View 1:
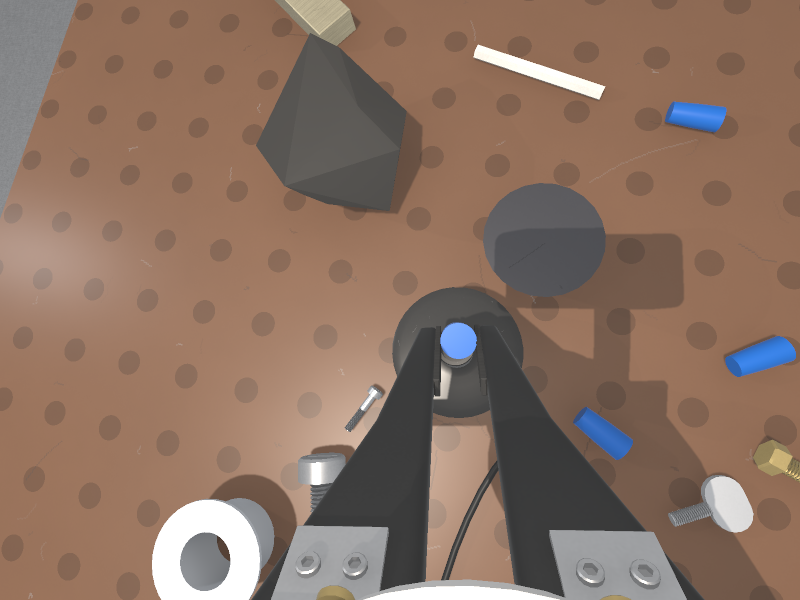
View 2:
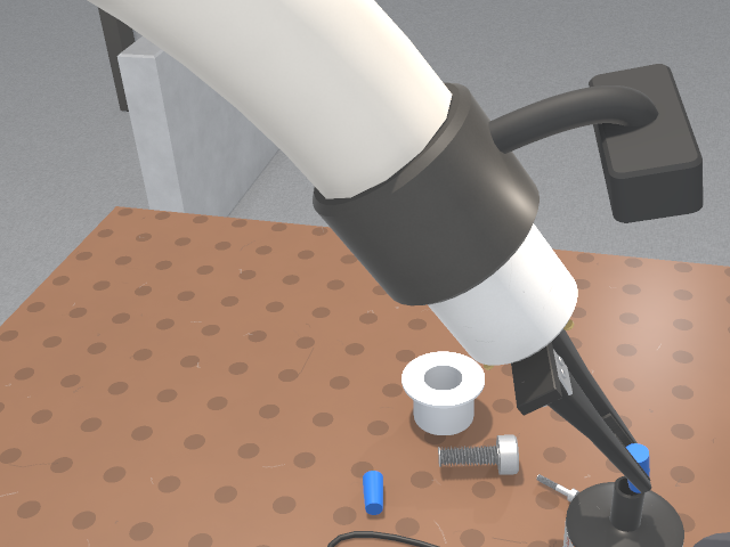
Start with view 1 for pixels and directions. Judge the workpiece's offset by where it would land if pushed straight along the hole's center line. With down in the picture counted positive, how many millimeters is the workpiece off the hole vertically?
-4 mm
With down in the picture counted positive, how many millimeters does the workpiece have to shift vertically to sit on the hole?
4 mm
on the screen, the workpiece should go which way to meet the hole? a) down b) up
a
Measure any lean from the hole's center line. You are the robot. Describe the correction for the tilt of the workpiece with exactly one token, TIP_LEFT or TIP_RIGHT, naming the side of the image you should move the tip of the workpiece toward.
TIP_RIGHT
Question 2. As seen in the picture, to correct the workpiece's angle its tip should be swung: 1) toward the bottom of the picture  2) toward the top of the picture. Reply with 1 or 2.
1
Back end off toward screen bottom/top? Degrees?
Toward screen bottom, 10°
